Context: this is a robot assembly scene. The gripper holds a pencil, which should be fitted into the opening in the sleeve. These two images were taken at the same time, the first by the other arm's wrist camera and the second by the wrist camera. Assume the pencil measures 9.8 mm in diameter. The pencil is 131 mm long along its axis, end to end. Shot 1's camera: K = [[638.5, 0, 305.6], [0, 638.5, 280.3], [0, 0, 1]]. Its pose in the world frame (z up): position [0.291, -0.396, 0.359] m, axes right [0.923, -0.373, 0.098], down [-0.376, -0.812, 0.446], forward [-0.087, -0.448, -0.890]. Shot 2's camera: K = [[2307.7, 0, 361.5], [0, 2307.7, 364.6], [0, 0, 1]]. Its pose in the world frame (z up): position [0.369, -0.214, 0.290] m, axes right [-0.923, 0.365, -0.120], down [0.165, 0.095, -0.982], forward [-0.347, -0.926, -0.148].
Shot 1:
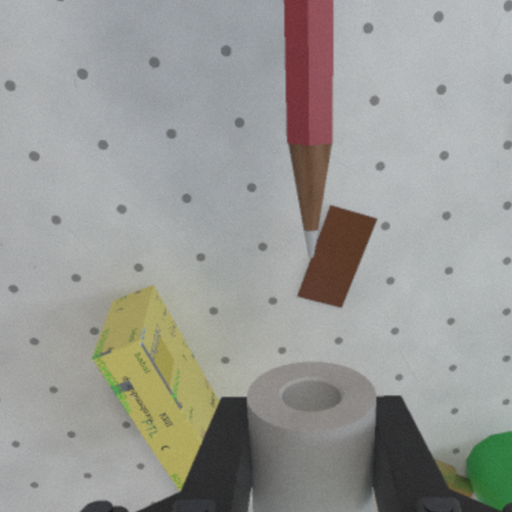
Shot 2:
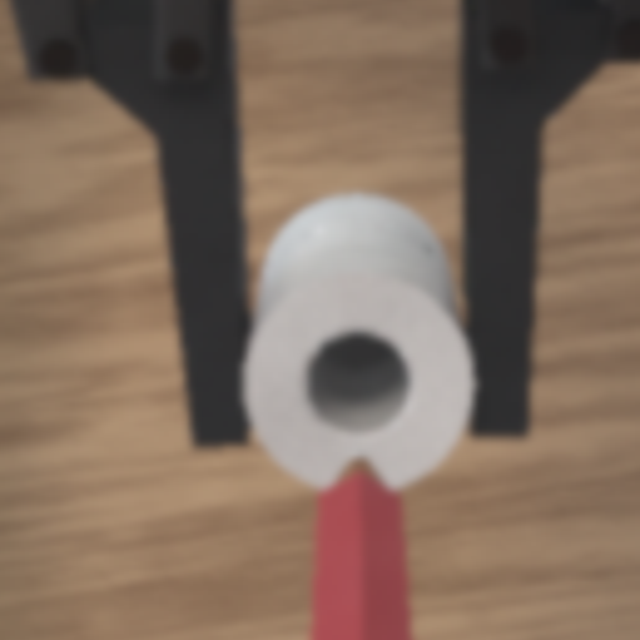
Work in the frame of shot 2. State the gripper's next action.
It's lined up and straight, so slide it straight in.
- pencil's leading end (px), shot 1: (311, 256)
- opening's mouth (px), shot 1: (311, 393)
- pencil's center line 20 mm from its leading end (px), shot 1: (310, 157)
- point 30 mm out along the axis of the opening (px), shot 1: (310, 265)
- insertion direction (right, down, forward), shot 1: [0.01, 0.93, 0.37]
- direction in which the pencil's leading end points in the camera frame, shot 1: [0.01, 0.93, 0.36]
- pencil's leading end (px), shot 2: (358, 453)
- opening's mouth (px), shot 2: (358, 384)
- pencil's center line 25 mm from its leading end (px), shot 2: (359, 523)
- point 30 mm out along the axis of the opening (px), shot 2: (360, 448)
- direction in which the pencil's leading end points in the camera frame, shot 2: [-0.01, -0.24, 0.97]
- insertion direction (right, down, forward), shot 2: [-0.01, -0.23, 0.97]
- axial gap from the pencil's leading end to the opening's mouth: 32 mm
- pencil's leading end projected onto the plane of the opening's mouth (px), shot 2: (357, 385)
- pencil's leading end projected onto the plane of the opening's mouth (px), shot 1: (312, 393)
